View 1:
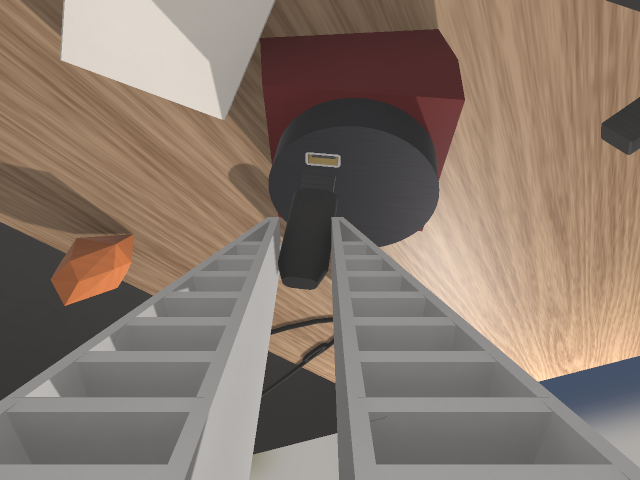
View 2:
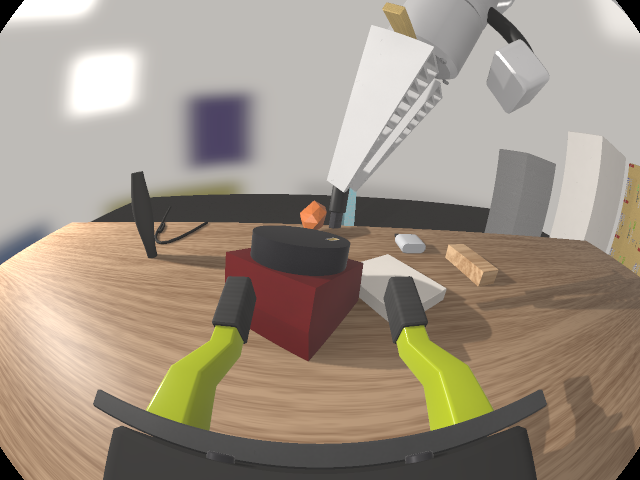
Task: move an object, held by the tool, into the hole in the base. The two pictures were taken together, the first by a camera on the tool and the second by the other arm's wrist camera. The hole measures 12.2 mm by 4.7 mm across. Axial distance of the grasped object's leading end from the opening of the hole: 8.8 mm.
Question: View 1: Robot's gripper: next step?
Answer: It's lined up and straight, so slide it straight in.
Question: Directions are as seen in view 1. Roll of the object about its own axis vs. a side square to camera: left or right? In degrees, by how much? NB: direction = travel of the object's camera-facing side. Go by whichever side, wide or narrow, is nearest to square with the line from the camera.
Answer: 8° left
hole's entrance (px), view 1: (323, 159)
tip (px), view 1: (320, 175)
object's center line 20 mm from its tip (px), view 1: (312, 213)
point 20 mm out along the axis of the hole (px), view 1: (316, 195)
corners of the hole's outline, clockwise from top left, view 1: (307, 153), (338, 156), (338, 165), (307, 163)
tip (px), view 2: (334, 227)
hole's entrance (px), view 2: (332, 239)
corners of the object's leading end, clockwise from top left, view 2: (328, 227), (335, 226), (340, 228), (333, 228)
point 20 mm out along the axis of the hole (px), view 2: (337, 213)
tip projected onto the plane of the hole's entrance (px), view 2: (332, 239)
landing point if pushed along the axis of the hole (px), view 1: (322, 159)
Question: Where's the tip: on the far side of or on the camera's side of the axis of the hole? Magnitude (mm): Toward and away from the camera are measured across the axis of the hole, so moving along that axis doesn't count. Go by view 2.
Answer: 0.1 mm to the far side
